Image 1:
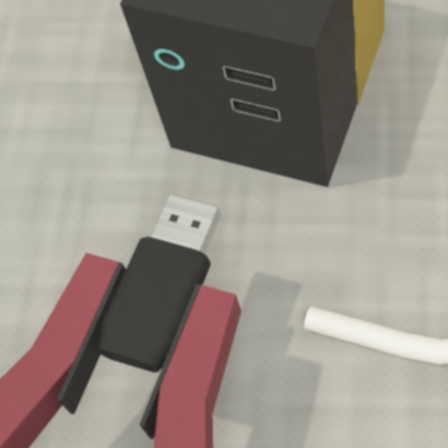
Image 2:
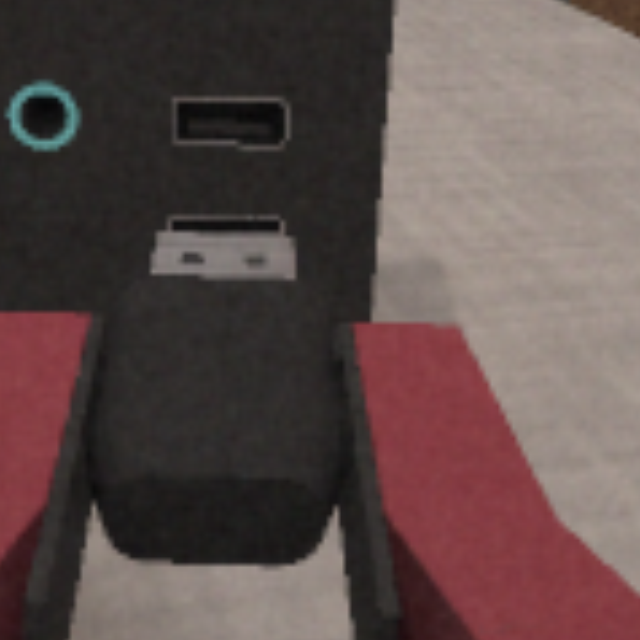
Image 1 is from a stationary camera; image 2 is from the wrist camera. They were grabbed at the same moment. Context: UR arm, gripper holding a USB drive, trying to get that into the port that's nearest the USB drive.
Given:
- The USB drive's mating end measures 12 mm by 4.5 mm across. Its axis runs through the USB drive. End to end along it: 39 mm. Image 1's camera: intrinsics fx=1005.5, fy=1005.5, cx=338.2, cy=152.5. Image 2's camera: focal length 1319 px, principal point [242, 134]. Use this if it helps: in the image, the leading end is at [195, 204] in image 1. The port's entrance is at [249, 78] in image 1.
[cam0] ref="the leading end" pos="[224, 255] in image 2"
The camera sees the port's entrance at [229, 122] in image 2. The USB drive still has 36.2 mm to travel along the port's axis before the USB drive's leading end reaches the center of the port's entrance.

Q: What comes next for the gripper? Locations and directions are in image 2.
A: It's lined up and straight, so push it straight in.
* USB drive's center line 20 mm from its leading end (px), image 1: [162, 282]
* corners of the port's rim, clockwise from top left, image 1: [223, 66], [272, 77], [274, 89], [226, 78]
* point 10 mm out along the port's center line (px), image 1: [235, 111]
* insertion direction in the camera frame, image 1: [0.29, -0.83, 0.48]
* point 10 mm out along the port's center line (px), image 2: [228, 152]
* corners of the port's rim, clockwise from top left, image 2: [174, 99], [285, 103], [283, 145], [174, 141]
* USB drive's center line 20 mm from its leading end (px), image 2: [220, 368]
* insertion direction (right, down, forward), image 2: [0.00, -0.33, 0.94]
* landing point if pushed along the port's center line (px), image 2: [228, 124]
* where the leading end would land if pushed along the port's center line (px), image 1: [249, 78]
